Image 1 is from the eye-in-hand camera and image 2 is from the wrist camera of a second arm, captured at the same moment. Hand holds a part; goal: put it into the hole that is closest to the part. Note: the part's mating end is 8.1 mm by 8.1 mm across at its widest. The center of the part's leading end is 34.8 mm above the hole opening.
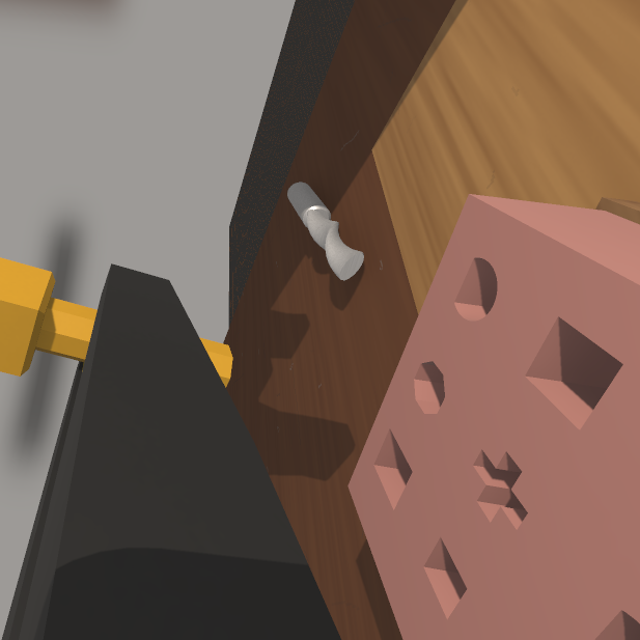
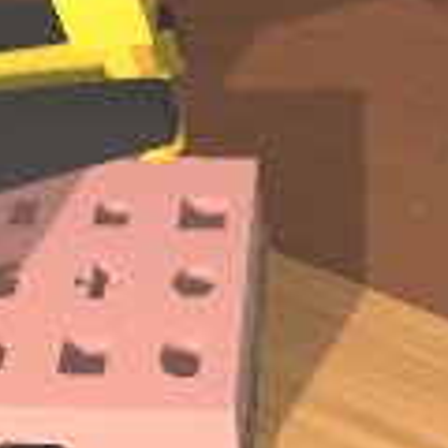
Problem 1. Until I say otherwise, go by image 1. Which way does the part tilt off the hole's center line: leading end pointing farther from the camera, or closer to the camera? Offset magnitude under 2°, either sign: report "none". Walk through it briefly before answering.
If it were straight, the part would be seen about 81° from end-on
It's seen about 69° from end-on
Its rear end leans 81 - 69 = 12° closer to the camera, so its leading end points farther from the camera
So: Farther
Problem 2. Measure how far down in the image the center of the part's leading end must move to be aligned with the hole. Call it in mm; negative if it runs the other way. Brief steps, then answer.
Leading end at (221, 370), hole at (428, 387)
Gap along the axis ≈ 34.8 mm
Pushed straight in, it lands at (436, 403)
Its miss has a component of 14.9 px down in the image
Scale that way ≈ 6.28 px/mm
Offset = 14.9 / 6.28 = 2.4 mm
So: -2.4
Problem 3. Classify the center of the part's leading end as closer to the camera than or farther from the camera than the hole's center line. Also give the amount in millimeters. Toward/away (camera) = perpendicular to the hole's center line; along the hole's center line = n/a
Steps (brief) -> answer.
Image 1: leading end at (221, 370), hole at (428, 387)
Image 2: leading end at (161, 142), hole at (194, 281)
Let g be the gap along the axis, d the offset away from image 1's camera, and s the offset downward in image 1
s ≈ 2.4 mm
In image 1 it looks 29.1 mm out along the axis: 0.87 g + 0.5 d - 0.01 s = 29.1
In image 2 it looks -3.0 mm across the axis (right is positive): 0.89 d - 0.45 s = -3.0
Solving: g = 34.7 mm, d = -2.2 mm
So: Closer, 2.2 mm
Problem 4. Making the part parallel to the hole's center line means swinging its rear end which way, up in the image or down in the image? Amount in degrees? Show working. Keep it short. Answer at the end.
Leading end at (221, 370)
30 mm back along its center line: (47, 324)
If it were straight, that would be at (47, 343)
The difference has a component of 18.7 px up in the image
At about 6.18 px/mm, that's 18.7 / 6.18 = 3.0 mm
Its rear end leans asin(3.0 / 30) = 6° that way, so its leading end points down in the image
So: Down, 6°
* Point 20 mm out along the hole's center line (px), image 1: (308, 369)
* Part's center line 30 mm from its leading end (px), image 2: (119, 26)
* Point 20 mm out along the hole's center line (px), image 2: (186, 206)
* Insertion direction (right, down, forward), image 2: [0.00, 0.62, 0.78]
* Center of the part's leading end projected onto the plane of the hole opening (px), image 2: (179, 278)
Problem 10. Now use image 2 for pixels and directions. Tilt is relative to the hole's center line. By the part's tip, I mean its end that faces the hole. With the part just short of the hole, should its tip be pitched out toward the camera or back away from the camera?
Out toward the camera
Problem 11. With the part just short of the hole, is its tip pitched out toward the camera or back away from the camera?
Back away from the camera
